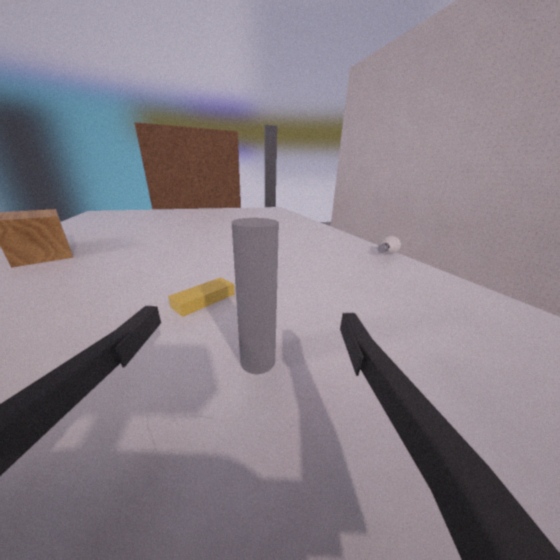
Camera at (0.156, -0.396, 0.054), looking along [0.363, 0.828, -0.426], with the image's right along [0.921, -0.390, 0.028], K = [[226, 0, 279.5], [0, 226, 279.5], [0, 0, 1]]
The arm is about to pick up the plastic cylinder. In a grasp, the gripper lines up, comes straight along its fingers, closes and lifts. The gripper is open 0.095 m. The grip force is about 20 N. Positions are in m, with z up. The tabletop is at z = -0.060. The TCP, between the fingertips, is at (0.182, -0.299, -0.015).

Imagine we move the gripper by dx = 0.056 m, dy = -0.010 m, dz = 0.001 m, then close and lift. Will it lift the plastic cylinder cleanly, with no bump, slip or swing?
No.

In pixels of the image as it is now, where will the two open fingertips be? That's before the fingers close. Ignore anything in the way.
(266, 302) and (431, 308)

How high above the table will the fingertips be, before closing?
0.046 m

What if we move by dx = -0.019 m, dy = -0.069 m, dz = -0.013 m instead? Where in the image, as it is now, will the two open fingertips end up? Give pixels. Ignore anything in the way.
(77, 507) and (434, 521)

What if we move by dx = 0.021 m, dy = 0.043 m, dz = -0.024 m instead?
(200, 305) and (324, 309)

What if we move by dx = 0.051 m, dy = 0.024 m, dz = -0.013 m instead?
(243, 297) and (376, 302)

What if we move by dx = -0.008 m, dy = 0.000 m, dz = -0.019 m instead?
(151, 346) and (324, 353)

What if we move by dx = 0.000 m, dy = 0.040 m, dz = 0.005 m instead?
(161, 276) and (304, 281)

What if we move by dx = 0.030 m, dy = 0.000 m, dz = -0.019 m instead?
(221, 331) and (377, 336)

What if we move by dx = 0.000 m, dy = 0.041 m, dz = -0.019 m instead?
(168, 306) and (301, 311)
